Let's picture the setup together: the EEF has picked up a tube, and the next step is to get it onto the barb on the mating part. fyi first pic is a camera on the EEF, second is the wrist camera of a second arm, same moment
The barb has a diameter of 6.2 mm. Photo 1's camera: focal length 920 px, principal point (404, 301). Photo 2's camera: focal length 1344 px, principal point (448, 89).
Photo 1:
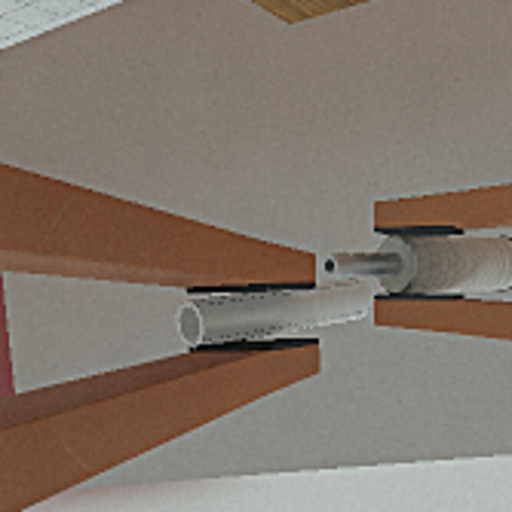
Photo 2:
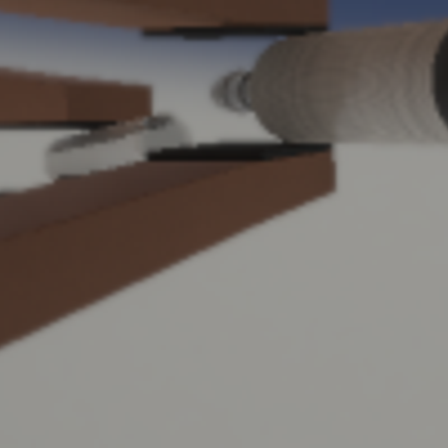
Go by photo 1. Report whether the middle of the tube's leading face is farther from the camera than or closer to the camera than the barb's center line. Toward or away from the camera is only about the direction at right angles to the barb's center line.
Closer
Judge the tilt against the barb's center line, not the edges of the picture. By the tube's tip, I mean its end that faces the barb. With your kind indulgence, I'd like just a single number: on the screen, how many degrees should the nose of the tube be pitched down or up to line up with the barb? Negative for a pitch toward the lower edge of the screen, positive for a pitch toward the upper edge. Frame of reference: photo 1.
-4.8°
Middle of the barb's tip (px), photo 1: (329, 265)
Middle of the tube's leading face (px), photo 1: (357, 297)
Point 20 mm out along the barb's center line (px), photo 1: (256, 266)
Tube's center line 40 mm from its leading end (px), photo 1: (195, 324)
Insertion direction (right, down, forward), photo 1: [0.69, -0.04, 0.73]
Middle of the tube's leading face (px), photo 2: (164, 144)
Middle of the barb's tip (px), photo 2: (226, 92)
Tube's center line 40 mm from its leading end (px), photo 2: (72, 162)
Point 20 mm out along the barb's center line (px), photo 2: (168, 95)
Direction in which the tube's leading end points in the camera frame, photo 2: [0.55, -0.11, -0.83]
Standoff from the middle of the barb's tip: 1 mm
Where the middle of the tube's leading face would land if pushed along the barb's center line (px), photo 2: (167, 144)
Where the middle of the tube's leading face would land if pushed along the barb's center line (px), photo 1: (360, 297)
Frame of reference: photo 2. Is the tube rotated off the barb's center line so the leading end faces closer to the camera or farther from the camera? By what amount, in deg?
Closer, 1.8 degrees
